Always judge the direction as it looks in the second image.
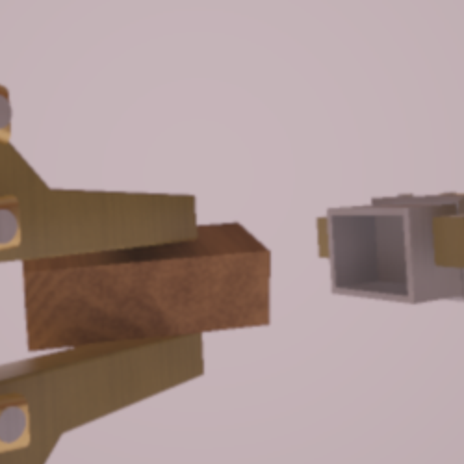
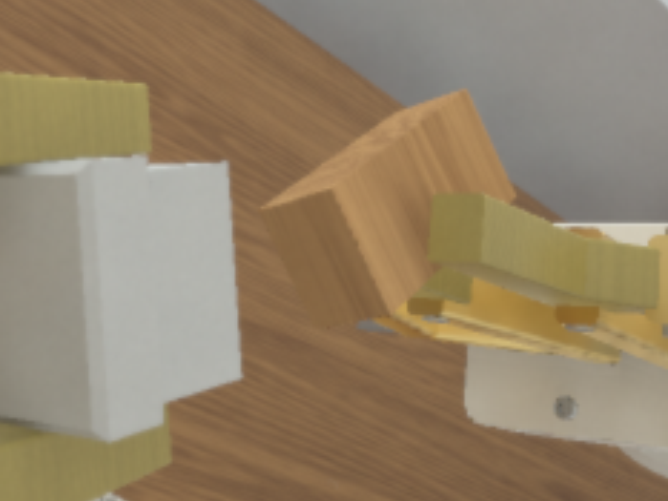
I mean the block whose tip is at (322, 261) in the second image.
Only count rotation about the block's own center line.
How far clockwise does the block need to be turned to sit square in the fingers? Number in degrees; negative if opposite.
14
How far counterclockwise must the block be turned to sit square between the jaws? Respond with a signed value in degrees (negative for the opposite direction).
-14
